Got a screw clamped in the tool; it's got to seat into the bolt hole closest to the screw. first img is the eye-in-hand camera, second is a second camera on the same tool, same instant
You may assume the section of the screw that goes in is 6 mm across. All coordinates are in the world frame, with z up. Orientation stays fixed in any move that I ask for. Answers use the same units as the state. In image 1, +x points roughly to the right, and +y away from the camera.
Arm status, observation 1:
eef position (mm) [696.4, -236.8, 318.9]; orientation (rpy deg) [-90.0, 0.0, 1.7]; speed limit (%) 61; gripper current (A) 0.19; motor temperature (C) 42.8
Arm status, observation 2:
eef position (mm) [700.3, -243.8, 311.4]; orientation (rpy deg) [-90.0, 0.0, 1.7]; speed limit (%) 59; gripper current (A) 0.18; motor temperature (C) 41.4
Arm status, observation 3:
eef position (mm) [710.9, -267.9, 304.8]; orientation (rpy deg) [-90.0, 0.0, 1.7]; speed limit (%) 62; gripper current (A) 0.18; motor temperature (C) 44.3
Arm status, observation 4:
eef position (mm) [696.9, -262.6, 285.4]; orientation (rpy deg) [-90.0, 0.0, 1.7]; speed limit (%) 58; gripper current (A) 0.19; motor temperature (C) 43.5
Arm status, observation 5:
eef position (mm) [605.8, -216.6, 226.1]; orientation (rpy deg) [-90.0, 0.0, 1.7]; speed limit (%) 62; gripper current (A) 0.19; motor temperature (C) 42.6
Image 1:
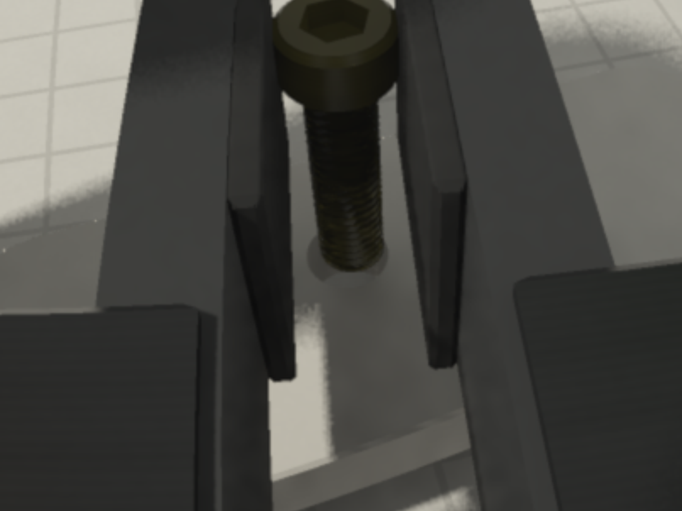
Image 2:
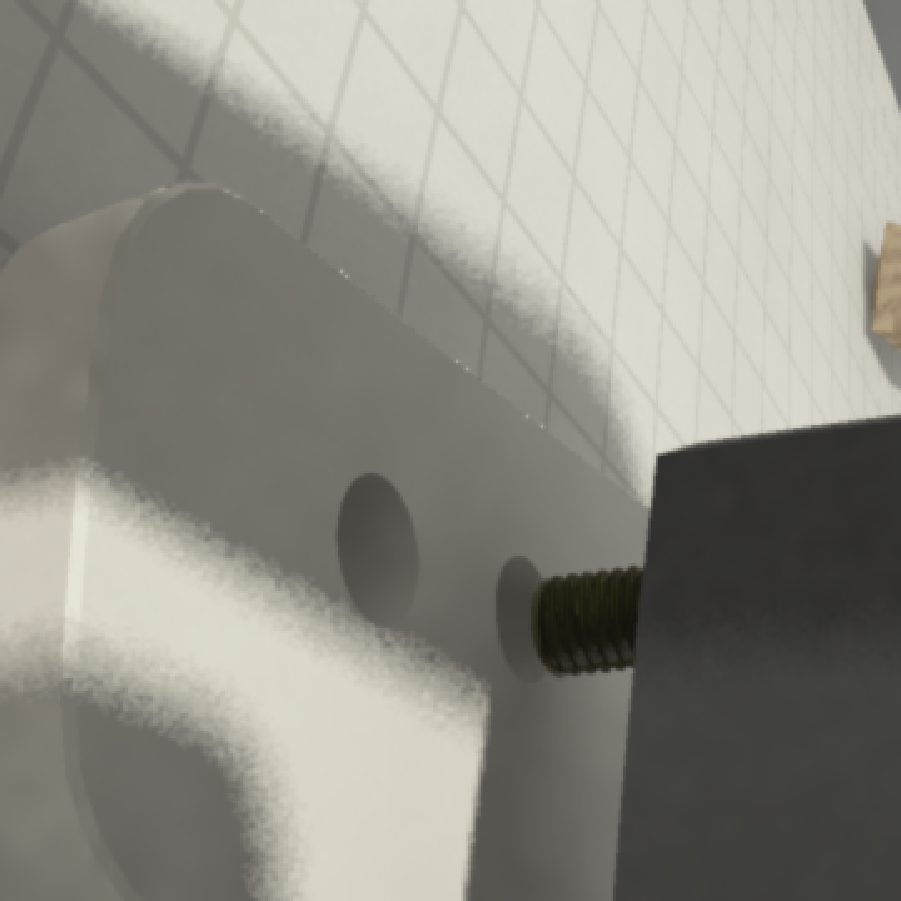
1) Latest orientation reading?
[-90.0, 0.0, 1.7]
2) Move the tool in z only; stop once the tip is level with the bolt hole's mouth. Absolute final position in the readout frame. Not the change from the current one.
[605.8, -216.6, 224.6]
